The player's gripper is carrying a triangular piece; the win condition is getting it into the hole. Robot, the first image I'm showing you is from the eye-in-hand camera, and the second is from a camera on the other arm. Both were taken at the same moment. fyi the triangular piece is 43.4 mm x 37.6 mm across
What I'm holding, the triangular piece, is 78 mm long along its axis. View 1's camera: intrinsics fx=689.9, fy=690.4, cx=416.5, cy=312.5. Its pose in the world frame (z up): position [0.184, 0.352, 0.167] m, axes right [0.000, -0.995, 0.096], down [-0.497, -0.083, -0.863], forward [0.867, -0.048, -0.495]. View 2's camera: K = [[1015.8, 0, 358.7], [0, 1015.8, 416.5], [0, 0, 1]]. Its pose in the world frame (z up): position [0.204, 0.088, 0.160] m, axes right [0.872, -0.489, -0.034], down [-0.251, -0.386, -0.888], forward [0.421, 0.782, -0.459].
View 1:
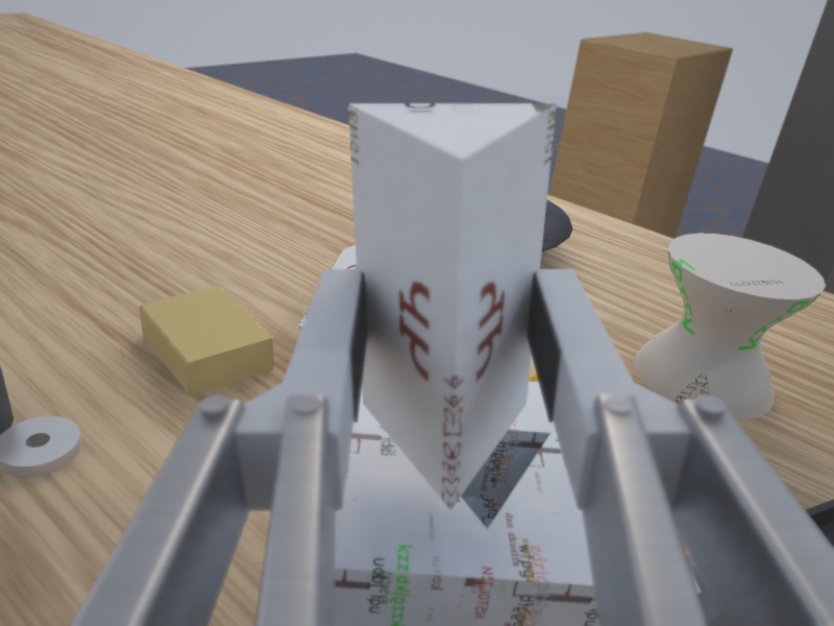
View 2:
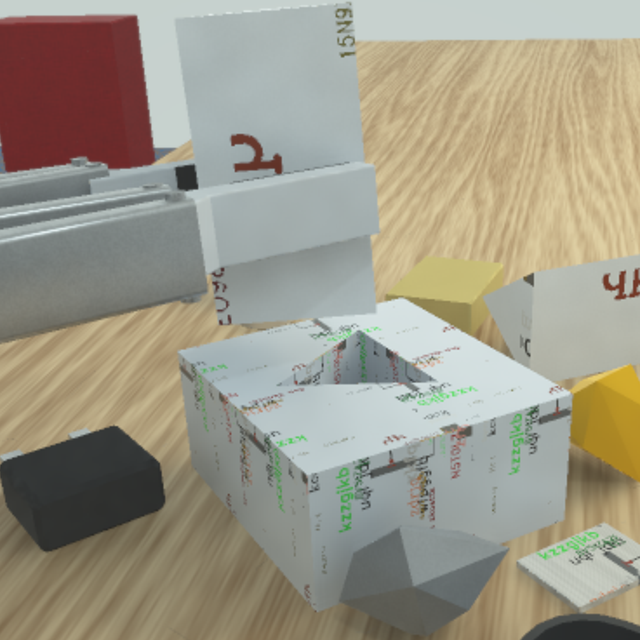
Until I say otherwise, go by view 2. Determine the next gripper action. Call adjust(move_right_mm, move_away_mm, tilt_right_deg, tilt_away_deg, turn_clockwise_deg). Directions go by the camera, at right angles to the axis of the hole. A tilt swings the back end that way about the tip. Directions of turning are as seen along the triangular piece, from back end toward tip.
adjust(15.5, -5.1, 3, -5, 0)
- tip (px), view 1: (446, 434)
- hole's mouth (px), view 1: (479, 457)
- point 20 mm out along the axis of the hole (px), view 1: (489, 399)
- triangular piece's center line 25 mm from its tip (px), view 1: (448, 350)
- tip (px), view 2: (300, 306)
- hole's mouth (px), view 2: (358, 364)
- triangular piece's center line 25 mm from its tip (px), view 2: (290, 218)
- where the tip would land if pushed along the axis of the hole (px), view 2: (304, 359)
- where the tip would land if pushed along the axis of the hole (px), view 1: (439, 484)

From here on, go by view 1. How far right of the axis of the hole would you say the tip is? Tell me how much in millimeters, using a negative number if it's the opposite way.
-9.4
